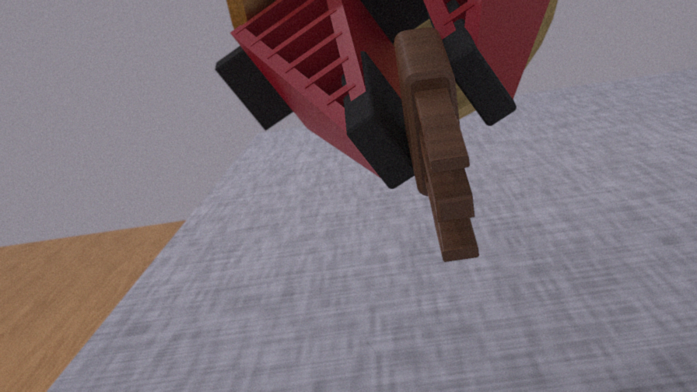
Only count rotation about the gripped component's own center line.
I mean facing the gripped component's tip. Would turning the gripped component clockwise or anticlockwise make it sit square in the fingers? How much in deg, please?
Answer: Anticlockwise, 27 degrees

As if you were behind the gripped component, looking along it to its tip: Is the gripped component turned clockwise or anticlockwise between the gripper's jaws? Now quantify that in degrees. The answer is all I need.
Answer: Anticlockwise, 27 degrees

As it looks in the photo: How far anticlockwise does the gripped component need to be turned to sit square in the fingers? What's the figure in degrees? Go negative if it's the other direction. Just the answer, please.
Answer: +27
